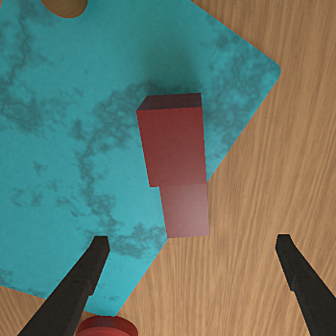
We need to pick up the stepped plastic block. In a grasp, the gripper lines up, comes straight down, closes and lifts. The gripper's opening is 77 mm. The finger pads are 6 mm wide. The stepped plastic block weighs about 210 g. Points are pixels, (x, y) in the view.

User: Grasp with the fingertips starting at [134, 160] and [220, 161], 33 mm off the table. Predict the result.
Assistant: It's held firmly, and lifts cleanly.
